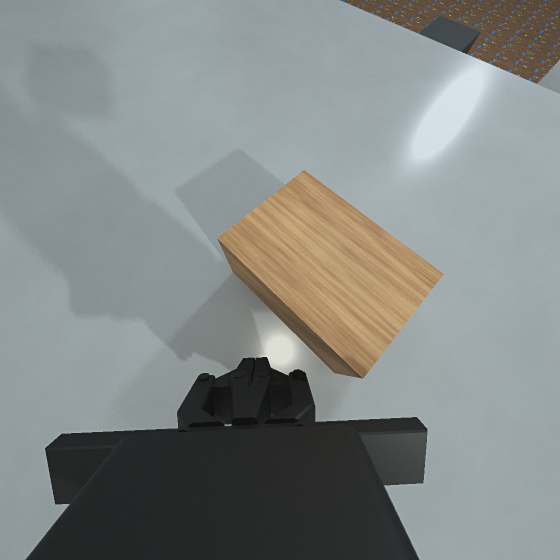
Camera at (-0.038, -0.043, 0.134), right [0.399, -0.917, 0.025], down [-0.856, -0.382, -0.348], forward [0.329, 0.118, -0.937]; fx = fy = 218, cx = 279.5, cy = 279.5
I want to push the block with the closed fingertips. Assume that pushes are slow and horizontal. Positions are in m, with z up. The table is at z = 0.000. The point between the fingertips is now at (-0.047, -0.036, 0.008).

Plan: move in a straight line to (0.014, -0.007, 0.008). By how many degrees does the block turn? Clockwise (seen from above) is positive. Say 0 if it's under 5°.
27
